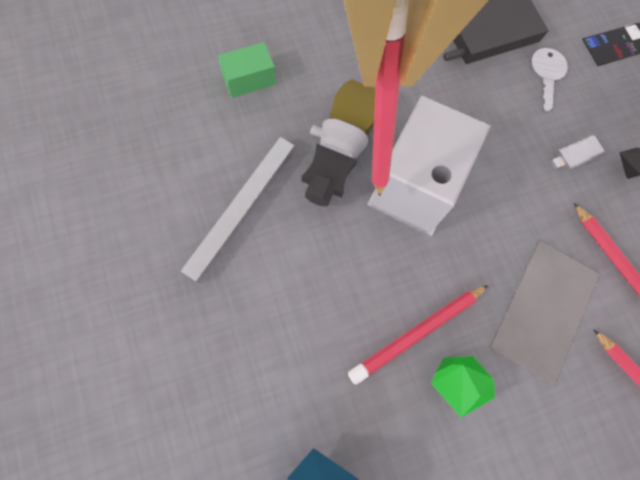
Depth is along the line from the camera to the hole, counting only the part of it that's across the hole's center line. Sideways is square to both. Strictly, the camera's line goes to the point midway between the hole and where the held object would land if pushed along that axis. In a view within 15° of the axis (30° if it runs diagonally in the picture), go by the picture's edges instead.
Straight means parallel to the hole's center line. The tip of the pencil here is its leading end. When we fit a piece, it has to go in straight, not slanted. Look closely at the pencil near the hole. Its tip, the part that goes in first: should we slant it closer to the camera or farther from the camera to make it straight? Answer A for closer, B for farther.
B
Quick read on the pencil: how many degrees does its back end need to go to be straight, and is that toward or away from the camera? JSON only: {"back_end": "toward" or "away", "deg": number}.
{"back_end": "toward", "deg": 6}
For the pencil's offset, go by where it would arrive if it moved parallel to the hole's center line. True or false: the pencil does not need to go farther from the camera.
False
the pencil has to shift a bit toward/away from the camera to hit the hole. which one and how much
away, 27 mm
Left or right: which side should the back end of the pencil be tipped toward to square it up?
Right
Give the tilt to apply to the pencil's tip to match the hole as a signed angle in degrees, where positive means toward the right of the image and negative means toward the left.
-9°
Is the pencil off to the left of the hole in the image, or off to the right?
It's off to the left.
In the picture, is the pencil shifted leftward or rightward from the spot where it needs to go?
It's shifted leftward.
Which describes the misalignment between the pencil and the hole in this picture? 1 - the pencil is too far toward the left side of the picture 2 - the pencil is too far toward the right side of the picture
1
